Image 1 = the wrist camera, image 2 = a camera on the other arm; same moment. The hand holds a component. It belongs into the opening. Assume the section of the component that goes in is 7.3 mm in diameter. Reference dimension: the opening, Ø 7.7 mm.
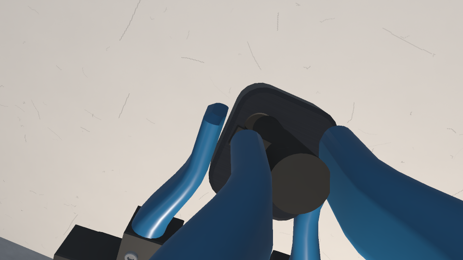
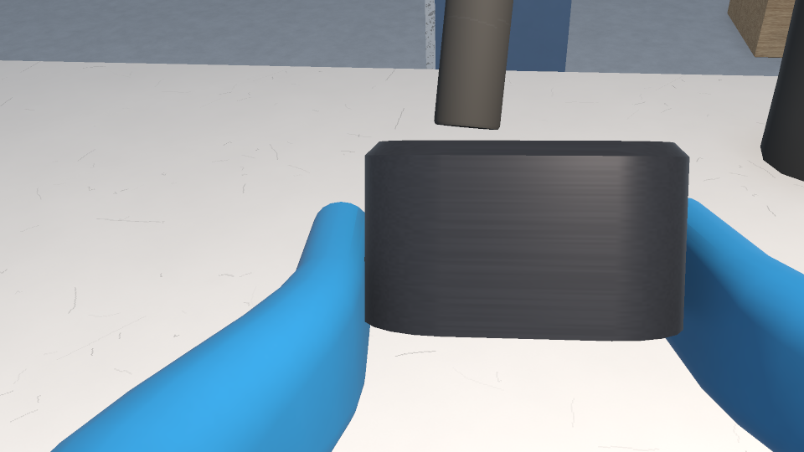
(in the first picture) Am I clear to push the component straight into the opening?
No. Tilt the component's rear end 4 degrees to the left and 3 degrees toward the top of the picture, pivoting on its tip. Shift the component 1.7 mm to the left. Then slide it straight in.
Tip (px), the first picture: [266, 129]
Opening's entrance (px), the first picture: [259, 128]
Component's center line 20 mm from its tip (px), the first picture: [280, 152]
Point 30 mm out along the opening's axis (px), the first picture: [269, 157]
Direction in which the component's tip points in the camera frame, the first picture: [-0.07, -0.25, 0.97]
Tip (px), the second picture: [466, 127]
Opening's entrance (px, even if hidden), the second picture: [453, 146]
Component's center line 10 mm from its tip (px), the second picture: [475, 34]
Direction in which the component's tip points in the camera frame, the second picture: [-0.09, 0.99, 0.12]
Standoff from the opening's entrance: 2.1 mm
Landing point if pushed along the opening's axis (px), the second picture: [466, 146]
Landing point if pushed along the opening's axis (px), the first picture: [265, 127]
